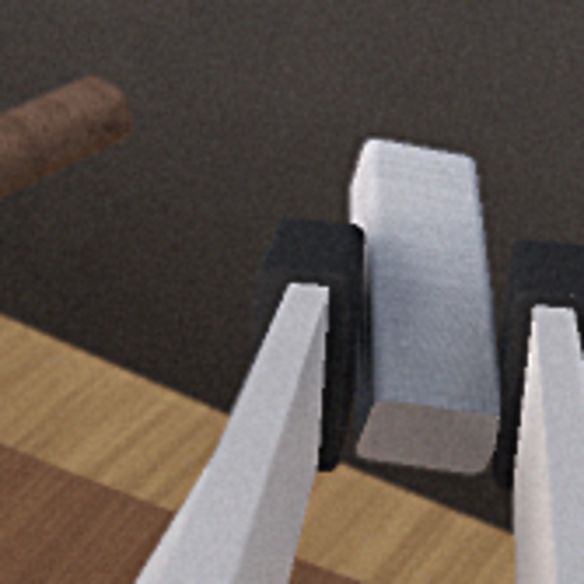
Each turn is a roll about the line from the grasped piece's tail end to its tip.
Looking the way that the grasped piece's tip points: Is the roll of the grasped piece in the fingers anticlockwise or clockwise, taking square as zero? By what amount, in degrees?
Clockwise, 13 deg
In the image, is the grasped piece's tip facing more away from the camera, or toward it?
Away
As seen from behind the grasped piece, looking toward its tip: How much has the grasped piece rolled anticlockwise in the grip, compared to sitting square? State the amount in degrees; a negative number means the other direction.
-13
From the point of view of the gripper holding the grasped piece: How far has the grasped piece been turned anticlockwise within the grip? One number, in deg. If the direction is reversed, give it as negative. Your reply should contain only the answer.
-13
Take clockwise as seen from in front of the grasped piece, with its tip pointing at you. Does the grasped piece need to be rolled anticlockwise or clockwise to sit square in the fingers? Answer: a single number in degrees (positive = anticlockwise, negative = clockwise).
-13
